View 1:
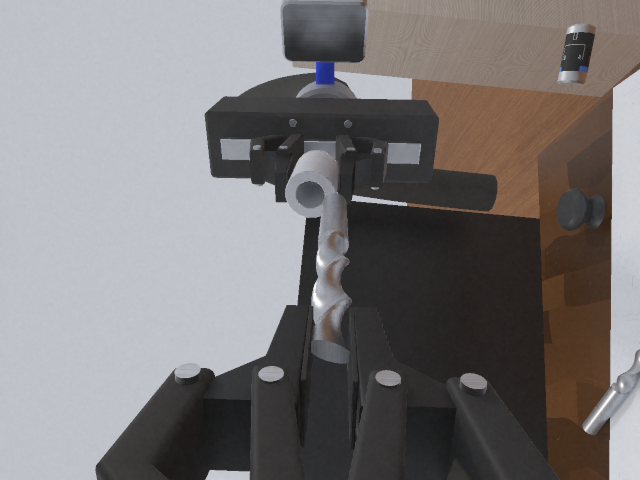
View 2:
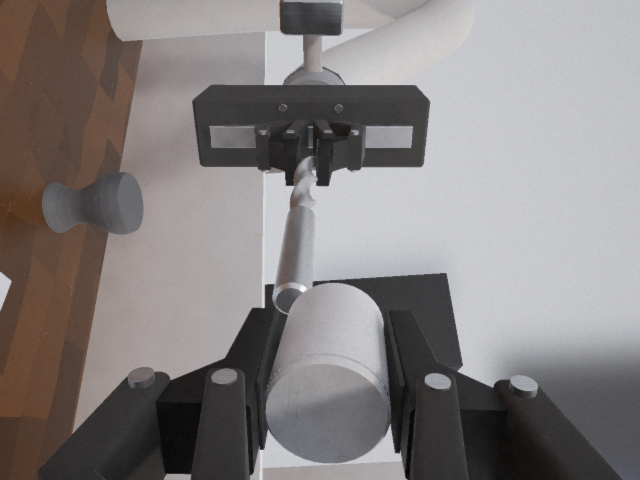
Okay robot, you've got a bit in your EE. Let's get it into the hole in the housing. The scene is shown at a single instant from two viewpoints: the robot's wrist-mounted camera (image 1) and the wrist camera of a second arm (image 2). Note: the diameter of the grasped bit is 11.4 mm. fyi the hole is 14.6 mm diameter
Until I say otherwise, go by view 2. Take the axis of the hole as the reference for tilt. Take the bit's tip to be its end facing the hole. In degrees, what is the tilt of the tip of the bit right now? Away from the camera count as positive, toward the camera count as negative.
+7°
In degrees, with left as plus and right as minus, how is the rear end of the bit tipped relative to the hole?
+5°
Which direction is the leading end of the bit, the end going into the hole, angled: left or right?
right
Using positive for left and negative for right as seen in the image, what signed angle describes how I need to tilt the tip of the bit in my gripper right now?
5°
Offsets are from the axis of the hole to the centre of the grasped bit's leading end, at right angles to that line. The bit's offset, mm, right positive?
-13 mm
